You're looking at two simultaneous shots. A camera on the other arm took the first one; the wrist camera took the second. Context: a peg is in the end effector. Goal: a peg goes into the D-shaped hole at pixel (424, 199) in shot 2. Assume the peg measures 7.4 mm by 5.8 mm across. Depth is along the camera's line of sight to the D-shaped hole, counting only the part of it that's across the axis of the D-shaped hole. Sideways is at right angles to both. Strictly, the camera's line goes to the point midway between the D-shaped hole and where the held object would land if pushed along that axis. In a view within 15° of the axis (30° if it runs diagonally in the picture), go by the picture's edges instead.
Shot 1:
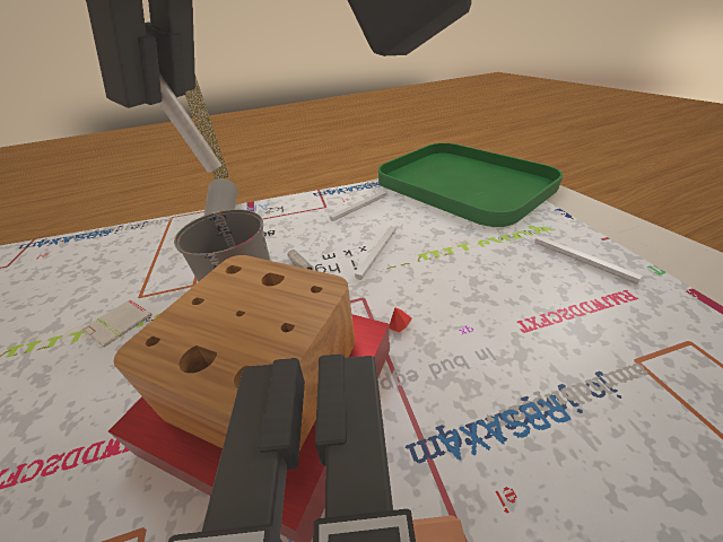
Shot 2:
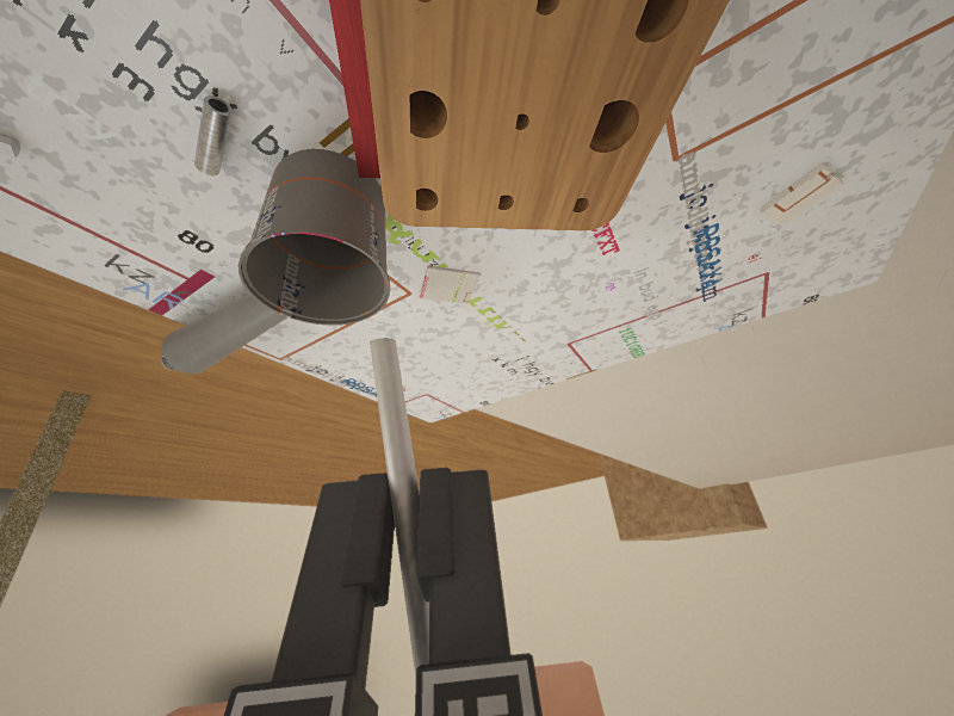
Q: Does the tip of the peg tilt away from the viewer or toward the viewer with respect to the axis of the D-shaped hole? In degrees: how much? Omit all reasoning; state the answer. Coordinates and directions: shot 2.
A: toward, 14 degrees
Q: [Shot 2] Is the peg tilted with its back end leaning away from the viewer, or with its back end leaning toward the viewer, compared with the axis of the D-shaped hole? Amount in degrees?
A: away, 14 degrees
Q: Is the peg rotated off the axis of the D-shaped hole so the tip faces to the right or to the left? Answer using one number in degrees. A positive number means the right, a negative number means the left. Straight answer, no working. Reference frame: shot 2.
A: -9
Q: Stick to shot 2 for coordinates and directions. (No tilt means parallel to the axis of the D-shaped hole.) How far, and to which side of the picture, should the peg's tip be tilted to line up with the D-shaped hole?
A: 9° to the right
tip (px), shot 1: [214, 168]
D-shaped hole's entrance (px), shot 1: [233, 269]
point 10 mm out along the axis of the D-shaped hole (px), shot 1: [227, 254]
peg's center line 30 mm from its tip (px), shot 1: [169, 103]
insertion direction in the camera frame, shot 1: [0.06, 0.79, 0.61]
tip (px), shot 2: [380, 343]
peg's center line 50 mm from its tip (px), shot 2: [412, 560]
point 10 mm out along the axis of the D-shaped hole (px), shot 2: [425, 222]
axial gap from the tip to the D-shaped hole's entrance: 51.8 mm
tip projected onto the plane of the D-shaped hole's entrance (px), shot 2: [386, 201]
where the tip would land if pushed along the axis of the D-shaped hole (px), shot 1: [246, 256]
